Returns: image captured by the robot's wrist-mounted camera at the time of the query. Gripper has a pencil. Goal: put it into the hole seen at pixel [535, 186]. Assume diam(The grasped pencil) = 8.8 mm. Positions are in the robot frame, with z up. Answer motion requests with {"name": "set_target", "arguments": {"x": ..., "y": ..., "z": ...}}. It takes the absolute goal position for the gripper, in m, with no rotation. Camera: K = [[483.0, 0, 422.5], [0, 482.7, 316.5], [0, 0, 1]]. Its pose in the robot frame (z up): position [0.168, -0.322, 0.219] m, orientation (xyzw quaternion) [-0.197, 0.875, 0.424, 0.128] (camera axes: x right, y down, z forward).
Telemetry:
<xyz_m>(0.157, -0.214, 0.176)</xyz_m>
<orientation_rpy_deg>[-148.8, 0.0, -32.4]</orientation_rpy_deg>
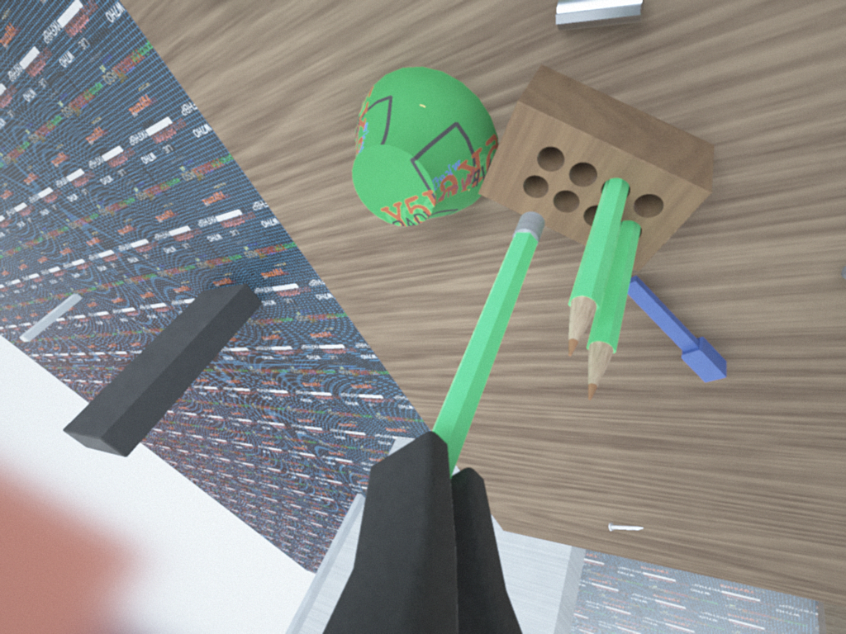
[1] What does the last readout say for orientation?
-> [-148.8, 0.0, -32.4]
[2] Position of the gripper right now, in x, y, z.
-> (0.157, -0.214, 0.176)
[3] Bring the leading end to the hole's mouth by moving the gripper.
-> {"name": "set_target", "arguments": {"x": 0.161, "y": -0.206, "z": 0.145}}
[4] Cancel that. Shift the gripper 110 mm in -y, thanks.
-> {"name": "set_target", "arguments": {"x": 0.157, "y": -0.324, "z": 0.176}}
